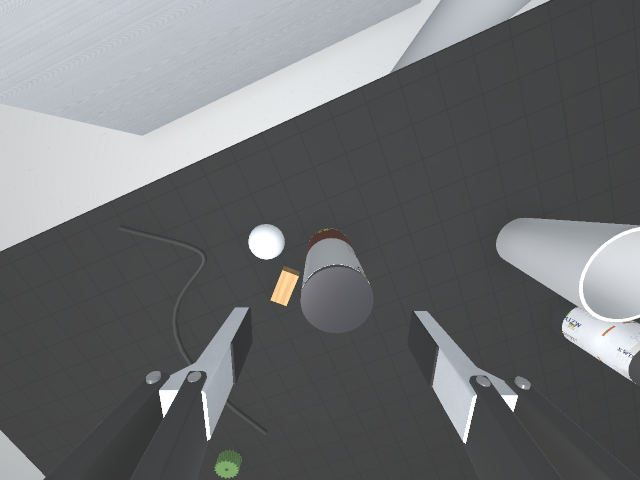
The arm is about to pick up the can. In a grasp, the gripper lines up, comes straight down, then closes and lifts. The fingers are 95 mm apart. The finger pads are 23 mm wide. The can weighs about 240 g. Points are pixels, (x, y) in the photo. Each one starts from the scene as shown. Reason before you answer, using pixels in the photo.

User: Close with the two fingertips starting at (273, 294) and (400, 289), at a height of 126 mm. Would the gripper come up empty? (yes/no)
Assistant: Way in: clear.
The fingers overlap it by 8 mm from their tips.
Width at the pads: 52 mm
Once gripped, the pads press on it head-on.
Weight: about 240 g
Center of mass: (332, 267), 3 mm horizontally from the middle of where it's gripped
The pads can hold that.
Answer: no

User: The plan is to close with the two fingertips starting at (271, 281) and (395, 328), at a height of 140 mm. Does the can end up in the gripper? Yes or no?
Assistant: Way in: clear.
Between the pads: nothing. They close 6 mm short of it.
Answer: No
